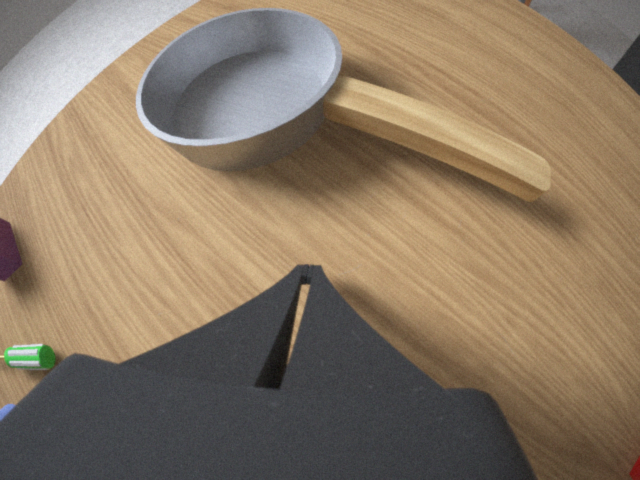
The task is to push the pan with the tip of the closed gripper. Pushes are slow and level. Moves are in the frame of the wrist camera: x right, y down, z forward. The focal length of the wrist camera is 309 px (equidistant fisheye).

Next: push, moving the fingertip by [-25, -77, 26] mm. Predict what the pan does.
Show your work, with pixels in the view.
The push goes from [309, 268] to [267, 127].
In the view, it goes mostly up.
The center of mass is at [257, 91].
The push's line passes through the center of mass.
Pushing up, through the center of mass, slides it with almost no turn.
Answer: It slides along with almost no turn.
